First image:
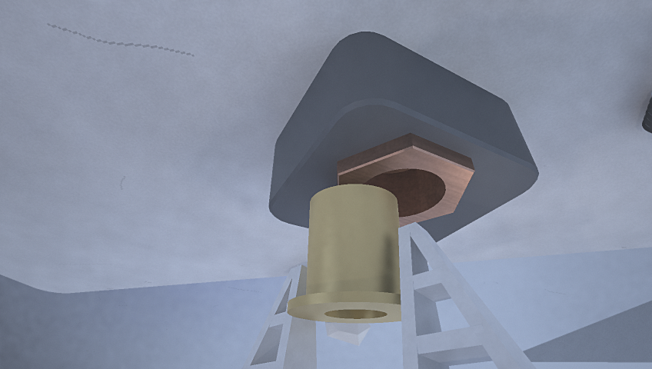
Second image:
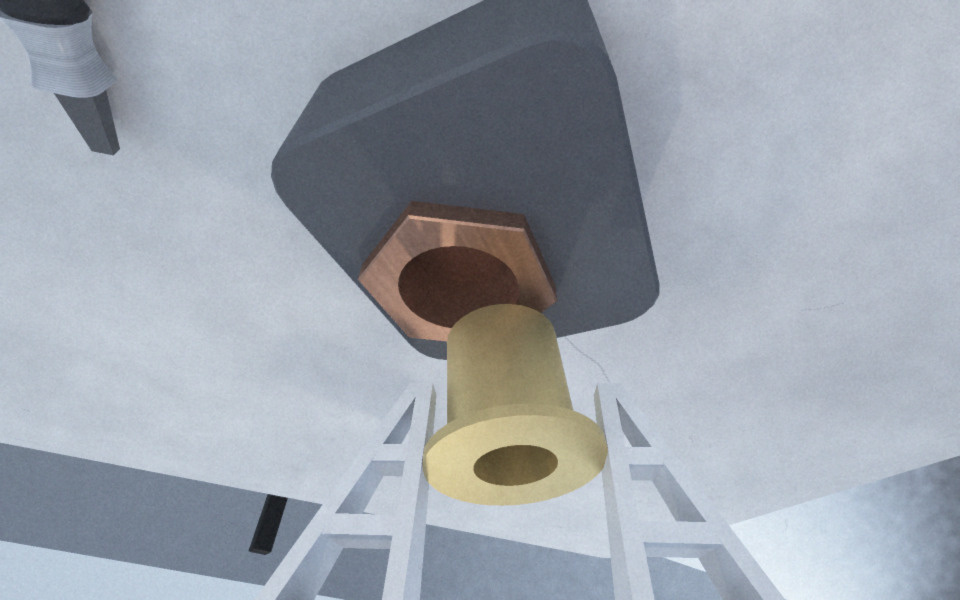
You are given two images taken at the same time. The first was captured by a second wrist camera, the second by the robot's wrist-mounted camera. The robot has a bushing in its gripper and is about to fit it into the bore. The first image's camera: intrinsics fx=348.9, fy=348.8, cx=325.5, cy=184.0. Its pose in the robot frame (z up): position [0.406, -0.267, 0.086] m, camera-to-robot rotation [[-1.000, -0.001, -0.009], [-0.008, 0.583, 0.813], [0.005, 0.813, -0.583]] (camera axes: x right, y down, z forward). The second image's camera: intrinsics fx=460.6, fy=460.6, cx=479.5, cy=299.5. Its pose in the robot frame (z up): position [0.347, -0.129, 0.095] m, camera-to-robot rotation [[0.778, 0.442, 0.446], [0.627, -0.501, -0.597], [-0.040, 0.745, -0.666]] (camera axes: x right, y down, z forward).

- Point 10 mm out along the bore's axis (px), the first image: (405, 227)
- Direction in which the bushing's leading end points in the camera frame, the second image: [-0.05, -0.69, 0.73]

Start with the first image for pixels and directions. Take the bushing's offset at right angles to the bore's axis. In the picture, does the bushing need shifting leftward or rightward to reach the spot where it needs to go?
It needs shifting rightward.
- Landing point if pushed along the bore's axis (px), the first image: (352, 190)
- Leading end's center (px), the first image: (353, 204)
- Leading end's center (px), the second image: (501, 343)
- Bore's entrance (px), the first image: (400, 195)

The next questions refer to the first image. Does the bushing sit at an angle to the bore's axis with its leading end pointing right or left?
Right

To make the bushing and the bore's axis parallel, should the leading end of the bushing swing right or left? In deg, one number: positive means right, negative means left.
-3
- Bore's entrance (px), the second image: (458, 291)

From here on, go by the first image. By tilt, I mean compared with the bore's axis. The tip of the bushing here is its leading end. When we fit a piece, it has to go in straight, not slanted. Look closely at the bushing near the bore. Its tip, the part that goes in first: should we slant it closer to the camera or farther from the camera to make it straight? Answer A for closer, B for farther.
B

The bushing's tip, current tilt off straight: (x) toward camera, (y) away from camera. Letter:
x
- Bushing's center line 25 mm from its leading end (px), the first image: (355, 302)
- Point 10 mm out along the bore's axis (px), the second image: (454, 330)
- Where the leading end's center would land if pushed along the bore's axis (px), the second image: (501, 325)
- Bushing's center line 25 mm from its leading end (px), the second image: (514, 452)

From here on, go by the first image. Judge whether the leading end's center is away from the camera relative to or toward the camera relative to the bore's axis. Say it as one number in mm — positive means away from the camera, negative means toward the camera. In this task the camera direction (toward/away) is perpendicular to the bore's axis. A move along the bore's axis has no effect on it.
-5

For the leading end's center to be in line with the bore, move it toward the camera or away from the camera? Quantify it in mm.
Away, 5 mm
